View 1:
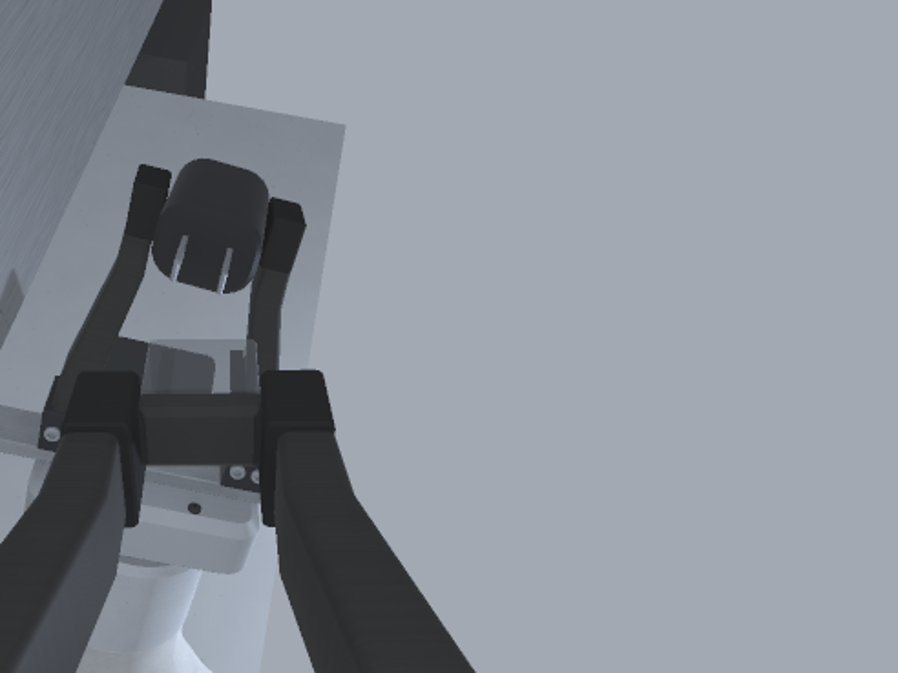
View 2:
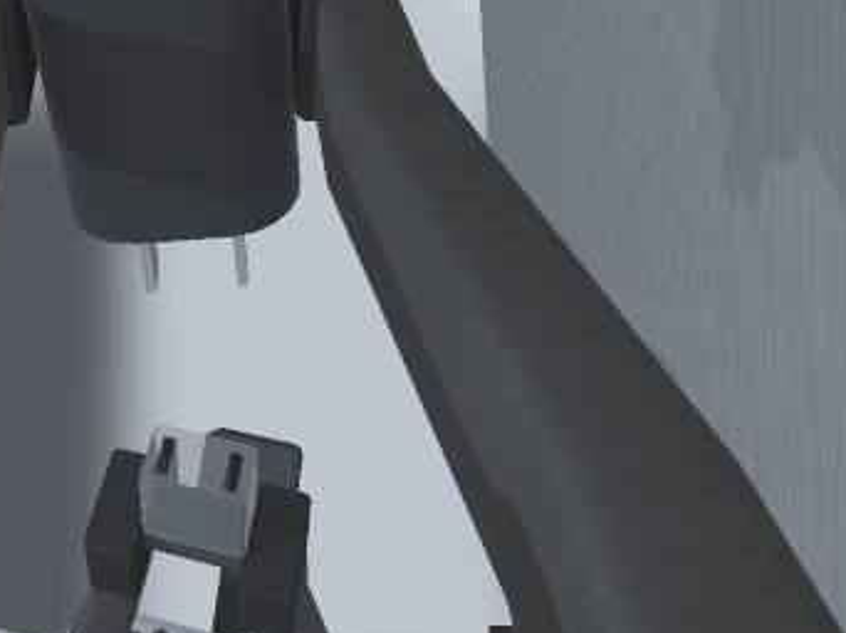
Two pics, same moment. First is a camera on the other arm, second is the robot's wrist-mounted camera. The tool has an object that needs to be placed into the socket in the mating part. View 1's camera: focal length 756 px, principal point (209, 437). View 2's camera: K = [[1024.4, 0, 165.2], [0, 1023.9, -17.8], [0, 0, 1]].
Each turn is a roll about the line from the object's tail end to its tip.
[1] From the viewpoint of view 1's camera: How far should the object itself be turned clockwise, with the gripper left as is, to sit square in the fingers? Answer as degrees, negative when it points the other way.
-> 0.2

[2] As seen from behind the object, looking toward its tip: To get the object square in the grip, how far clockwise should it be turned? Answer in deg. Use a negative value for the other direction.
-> -0.2

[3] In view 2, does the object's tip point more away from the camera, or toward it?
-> away

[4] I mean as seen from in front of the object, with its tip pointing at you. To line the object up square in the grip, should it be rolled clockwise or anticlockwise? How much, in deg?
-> 0.2 degrees clockwise
